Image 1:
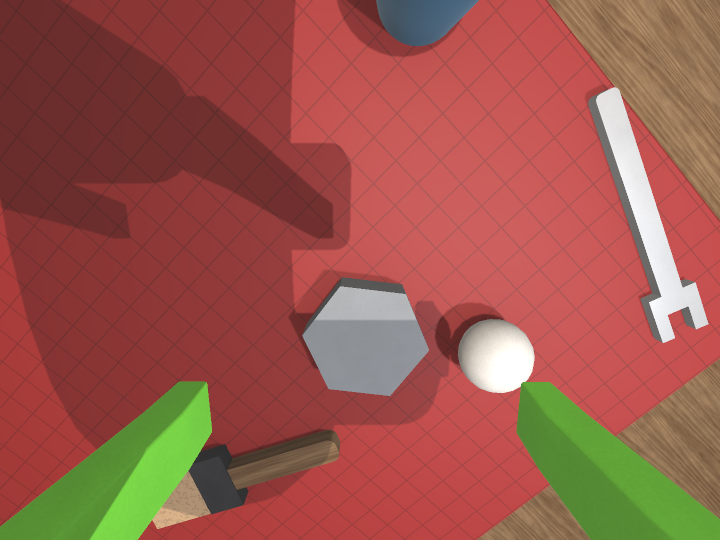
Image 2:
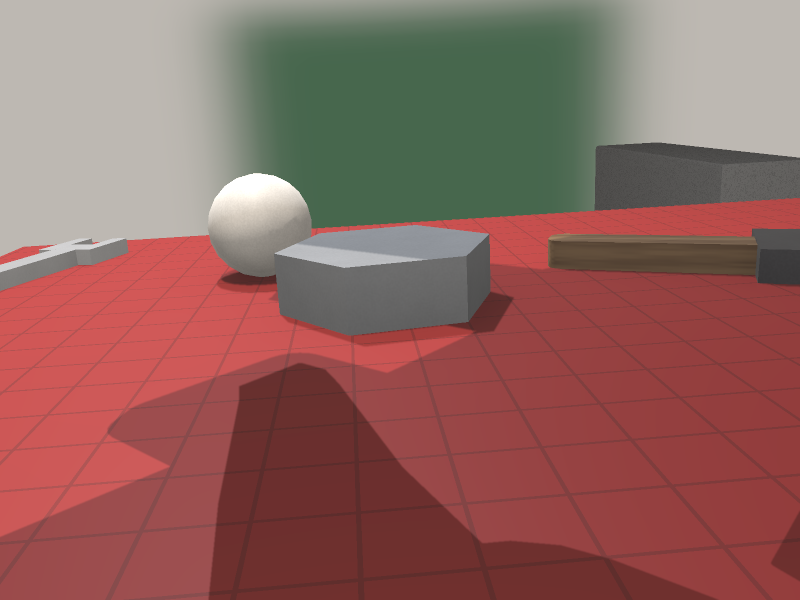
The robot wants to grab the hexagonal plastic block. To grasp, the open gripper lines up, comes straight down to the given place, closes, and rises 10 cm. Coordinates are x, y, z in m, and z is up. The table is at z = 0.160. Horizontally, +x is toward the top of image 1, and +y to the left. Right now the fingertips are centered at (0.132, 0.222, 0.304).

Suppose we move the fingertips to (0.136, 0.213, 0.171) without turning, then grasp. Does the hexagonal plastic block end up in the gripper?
No.
